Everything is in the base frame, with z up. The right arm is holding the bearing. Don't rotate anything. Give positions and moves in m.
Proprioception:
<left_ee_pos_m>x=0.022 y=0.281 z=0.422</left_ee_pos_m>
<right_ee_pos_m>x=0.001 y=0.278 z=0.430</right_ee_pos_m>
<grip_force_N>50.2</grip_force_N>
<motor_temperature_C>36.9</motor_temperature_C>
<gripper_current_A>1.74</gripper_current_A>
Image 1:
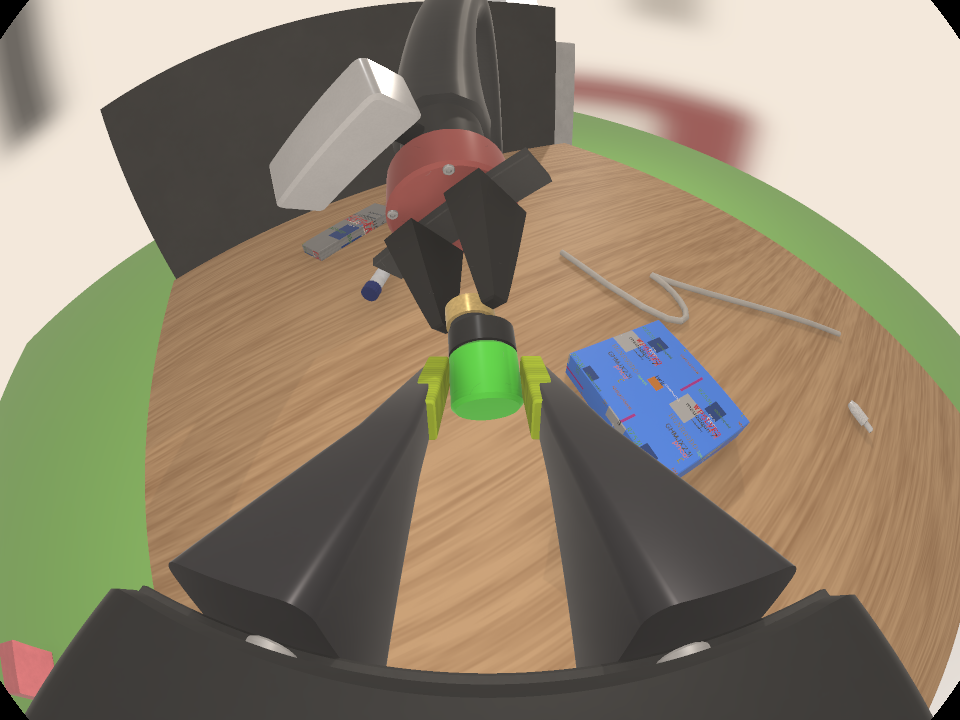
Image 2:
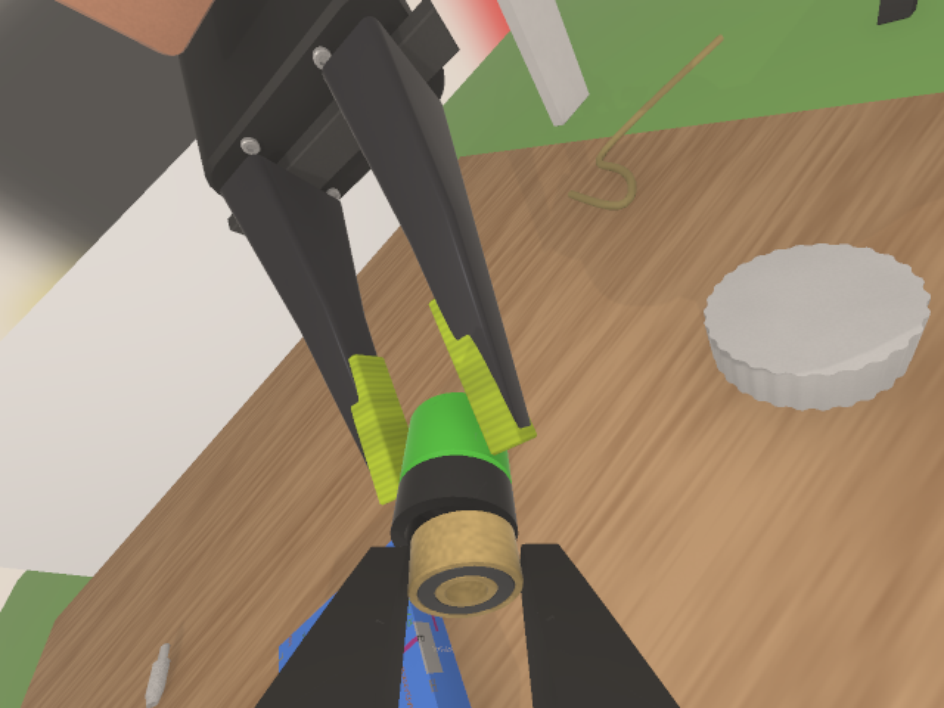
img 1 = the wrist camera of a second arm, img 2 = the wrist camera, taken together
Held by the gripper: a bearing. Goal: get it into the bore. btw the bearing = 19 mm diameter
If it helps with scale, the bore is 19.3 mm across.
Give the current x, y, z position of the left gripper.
x=0.022 y=0.281 z=0.422

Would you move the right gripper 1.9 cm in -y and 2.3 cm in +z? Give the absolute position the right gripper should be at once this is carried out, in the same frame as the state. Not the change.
x=0.001 y=0.259 z=0.453
